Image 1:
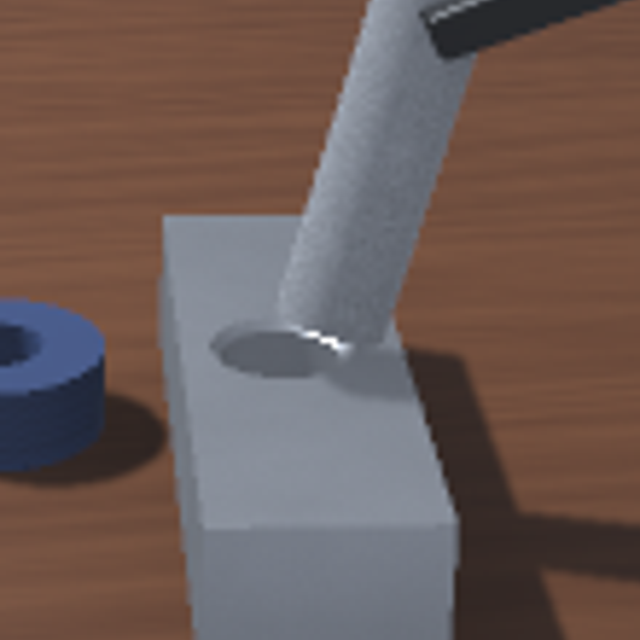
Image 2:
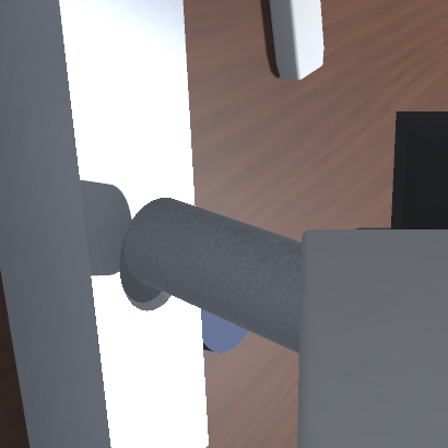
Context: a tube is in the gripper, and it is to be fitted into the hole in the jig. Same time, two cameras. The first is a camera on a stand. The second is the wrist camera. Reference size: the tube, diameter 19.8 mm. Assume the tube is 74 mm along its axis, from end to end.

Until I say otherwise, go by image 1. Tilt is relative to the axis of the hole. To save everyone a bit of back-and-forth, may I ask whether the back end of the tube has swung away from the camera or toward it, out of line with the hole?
Away
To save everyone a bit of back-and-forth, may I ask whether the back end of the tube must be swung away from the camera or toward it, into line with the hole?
Toward
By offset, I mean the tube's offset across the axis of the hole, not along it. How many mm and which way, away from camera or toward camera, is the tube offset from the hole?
6.4 mm toward the camera.
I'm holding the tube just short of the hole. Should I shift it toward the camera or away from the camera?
I should shift it away from the camera.
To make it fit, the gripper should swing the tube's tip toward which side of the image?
Right
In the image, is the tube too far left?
No
